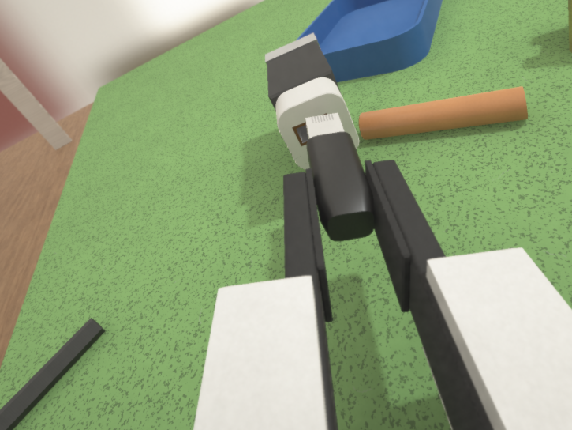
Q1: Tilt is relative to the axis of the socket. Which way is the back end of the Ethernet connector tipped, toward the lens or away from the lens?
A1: Away from the lens

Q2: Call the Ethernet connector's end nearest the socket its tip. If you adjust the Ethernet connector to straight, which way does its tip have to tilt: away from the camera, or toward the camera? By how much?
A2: Away from the camera, 7 degrees

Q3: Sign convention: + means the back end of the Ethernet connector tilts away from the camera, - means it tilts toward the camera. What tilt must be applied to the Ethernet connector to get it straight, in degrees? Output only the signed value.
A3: -7

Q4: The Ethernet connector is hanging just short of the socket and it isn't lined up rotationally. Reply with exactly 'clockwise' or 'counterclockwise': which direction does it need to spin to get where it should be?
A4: counterclockwise

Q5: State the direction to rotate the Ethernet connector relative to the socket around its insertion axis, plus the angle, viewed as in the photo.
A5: counterclockwise, 15°

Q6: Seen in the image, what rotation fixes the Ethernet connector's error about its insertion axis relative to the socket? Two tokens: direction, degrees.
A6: anticlockwise 15

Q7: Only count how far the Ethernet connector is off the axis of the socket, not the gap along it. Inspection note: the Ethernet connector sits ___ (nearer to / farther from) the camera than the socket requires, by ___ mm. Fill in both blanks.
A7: Nearer to, 5.9 mm

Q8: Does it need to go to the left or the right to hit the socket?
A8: left

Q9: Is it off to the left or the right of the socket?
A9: right

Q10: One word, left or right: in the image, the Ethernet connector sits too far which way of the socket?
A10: right
